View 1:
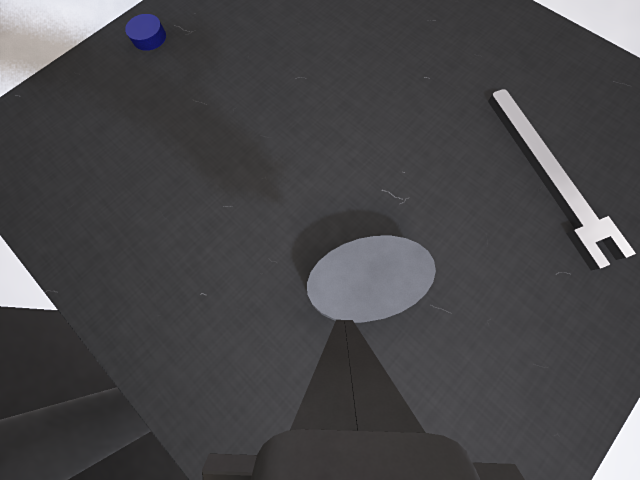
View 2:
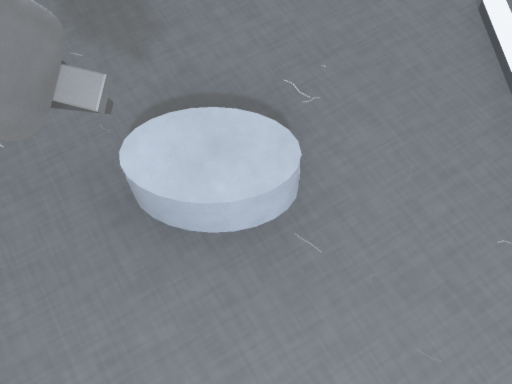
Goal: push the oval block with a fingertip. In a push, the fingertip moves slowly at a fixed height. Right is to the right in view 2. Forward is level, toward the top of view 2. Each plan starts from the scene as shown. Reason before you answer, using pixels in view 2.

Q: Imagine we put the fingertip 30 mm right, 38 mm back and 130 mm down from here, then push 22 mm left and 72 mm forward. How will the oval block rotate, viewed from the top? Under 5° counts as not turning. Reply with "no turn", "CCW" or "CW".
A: Center of mass: (212, 169)
Path: (192, 272) to (168, 179)
Looking along the push, its line passes 32 mm left of the center of mass.
Pushing on the left turns it clockwise.
Answer: CW

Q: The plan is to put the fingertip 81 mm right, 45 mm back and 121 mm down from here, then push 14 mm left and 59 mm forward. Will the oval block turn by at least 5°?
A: Center of mass: (212, 169)
Path: (268, 277) to (248, 197)
Looking along the push, its line passes 20 mm right of the center of mass.
Pushing on the right turns it counterclockwise.
Answer: Yes.

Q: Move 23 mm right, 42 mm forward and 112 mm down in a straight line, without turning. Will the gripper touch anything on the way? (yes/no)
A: Path of the gripper's tip: (104, 106) to (185, 157)
Height above the table: 136 mm to 24 mm
After 99 mm, a finger hits the oval block at (178, 155).
Answer: yes
